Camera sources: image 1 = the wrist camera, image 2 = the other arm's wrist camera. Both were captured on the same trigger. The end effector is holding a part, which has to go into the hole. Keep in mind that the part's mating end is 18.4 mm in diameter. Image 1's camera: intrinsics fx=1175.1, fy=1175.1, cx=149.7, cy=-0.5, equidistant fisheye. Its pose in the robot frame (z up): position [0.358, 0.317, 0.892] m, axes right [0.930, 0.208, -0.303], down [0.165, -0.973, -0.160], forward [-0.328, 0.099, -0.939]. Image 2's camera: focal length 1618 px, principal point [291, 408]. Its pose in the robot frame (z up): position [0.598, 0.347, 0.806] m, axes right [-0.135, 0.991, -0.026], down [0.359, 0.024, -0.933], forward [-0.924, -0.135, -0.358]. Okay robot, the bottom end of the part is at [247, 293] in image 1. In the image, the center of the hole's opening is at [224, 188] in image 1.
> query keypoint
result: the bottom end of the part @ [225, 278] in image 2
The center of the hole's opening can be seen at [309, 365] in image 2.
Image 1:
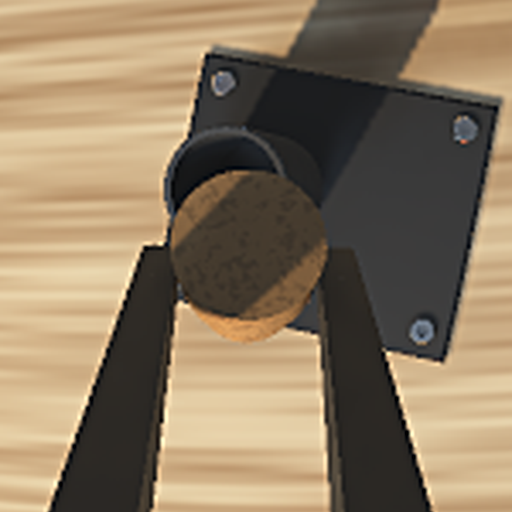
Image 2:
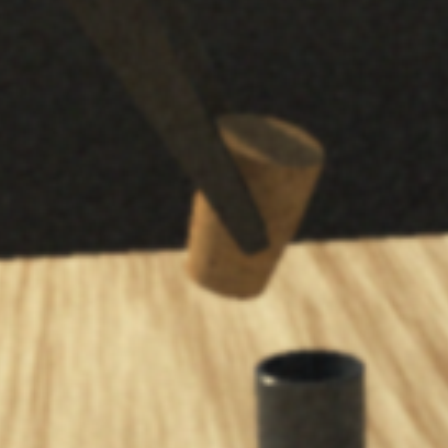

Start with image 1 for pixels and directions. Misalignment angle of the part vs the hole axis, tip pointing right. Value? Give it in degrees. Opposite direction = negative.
-13
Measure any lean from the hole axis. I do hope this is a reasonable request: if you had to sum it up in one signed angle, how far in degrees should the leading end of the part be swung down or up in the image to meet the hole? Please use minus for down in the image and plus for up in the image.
+17°
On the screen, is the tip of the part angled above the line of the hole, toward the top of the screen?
No
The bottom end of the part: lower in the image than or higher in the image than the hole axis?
lower
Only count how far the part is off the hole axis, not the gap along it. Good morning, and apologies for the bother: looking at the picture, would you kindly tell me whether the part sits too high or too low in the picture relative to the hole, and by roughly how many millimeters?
Too low, by 16 mm
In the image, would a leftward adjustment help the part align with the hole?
Yes
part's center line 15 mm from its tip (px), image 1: [247, 268]
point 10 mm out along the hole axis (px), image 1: [209, 188]
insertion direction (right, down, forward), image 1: [0.30, 0.16, 0.94]
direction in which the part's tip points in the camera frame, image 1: [0.07, 0.45, 0.89]
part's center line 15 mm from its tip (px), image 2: [248, 205]
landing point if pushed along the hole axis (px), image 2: [230, 385]
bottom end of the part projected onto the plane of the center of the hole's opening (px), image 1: [275, 282]
